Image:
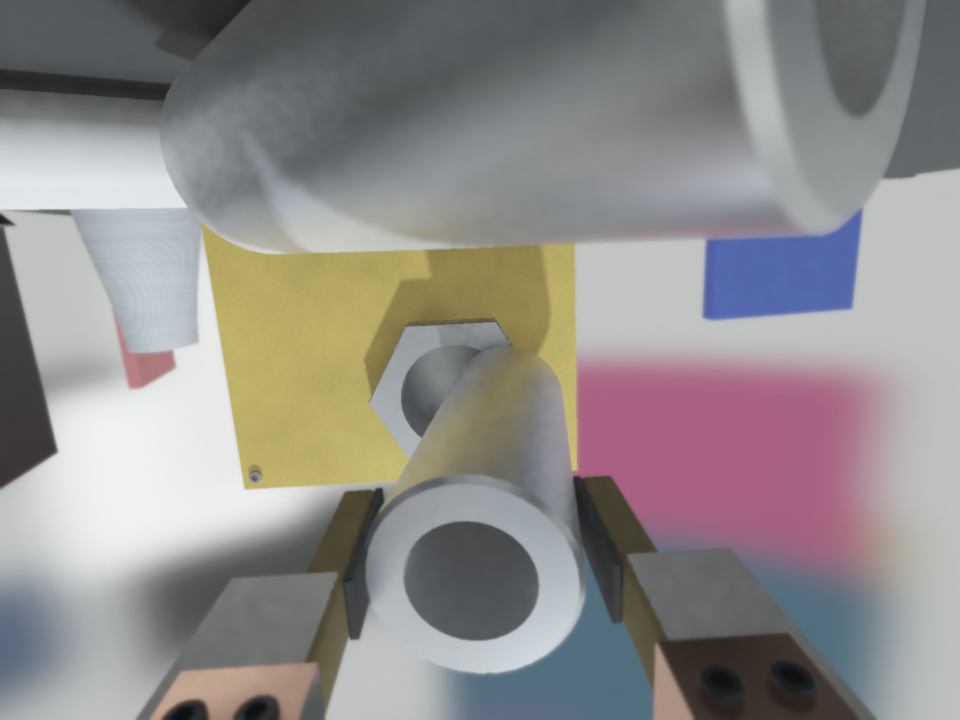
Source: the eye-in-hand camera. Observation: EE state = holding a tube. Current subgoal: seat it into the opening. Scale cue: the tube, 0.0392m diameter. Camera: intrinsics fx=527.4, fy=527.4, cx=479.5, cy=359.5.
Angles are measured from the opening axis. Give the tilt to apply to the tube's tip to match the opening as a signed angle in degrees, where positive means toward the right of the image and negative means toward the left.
-8°
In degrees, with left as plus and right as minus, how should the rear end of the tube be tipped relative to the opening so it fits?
-8°
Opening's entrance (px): x=455, y=398
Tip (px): x=507, y=400
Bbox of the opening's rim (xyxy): [400, 344, 509, 449]
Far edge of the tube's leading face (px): x=512, y=451
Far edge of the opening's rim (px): x=461, y=449
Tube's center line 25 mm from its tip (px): x=502, y=424
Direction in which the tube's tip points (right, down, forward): [0.11, -0.24, 0.97]
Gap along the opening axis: 4.0 mm
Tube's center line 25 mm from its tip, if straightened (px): x=513, y=423
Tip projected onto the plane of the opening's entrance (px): x=506, y=396
